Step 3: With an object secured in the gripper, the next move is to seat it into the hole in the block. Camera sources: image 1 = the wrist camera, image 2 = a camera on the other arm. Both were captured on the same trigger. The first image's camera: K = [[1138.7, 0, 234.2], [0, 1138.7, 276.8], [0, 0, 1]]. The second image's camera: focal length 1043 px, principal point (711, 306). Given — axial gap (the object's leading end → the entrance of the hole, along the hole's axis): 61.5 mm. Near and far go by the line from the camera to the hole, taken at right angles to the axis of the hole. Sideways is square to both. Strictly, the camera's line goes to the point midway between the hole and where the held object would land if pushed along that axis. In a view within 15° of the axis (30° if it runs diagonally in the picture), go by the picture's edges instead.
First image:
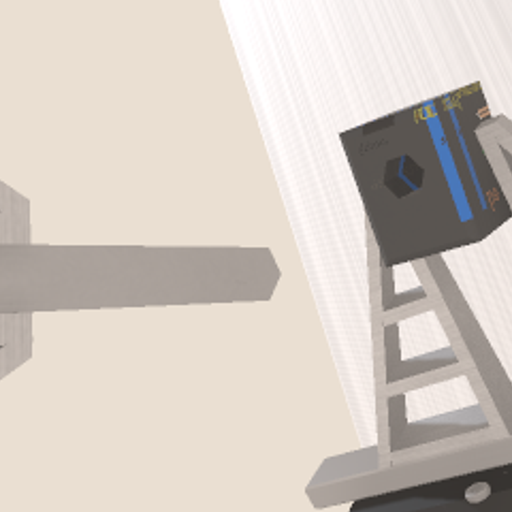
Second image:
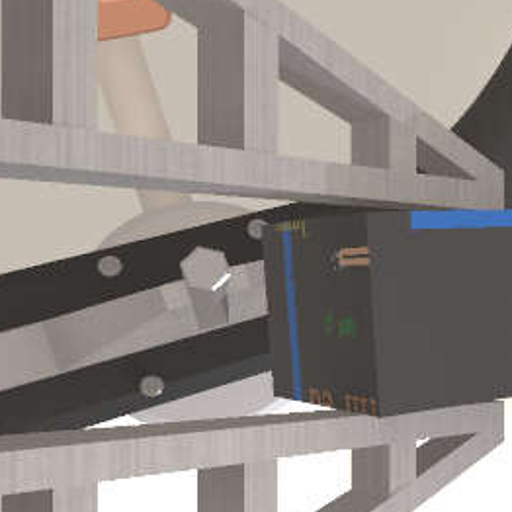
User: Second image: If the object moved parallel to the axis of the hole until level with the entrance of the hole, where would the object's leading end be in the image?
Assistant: (376, 261)
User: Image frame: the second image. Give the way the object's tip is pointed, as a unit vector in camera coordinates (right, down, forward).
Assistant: [0.43, -0.06, -0.90]
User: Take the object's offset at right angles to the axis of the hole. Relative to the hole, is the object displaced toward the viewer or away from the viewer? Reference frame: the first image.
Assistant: Toward the viewer
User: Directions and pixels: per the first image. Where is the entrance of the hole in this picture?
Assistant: (403, 176)
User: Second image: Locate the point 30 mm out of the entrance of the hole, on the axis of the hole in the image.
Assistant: (291, 297)
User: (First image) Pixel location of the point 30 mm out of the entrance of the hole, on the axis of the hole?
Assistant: (330, 216)
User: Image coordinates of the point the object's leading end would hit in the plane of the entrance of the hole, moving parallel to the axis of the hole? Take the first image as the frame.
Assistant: (429, 176)
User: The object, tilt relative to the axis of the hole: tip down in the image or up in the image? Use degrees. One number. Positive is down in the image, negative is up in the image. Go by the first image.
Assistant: 17
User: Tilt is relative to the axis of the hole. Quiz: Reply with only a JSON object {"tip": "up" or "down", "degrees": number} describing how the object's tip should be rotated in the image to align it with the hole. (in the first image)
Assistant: {"tip": "up", "degrees": 17}
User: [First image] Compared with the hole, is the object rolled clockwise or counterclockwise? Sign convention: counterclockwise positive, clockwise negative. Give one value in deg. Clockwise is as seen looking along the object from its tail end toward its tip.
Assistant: -12
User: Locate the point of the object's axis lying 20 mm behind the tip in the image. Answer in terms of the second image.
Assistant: (205, 278)
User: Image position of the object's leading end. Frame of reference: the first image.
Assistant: (259, 274)
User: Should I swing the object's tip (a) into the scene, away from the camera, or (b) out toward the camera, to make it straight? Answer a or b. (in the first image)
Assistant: a
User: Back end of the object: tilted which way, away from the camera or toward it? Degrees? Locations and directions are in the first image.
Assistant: Away from the camera, 2°
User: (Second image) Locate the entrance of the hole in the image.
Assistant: (389, 298)
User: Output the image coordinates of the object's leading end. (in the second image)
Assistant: (205, 268)
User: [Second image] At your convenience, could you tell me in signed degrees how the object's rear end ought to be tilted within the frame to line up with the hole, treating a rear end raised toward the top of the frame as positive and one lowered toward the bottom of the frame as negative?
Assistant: +4°
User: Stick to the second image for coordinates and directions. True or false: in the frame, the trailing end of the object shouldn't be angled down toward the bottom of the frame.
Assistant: True
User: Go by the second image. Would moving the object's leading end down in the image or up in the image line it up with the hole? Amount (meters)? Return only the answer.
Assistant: 0.0044 m down
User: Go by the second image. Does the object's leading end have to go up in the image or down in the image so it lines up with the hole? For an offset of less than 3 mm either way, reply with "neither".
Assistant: down
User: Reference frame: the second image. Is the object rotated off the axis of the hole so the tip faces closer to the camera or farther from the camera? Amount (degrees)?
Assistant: 17 deg closer
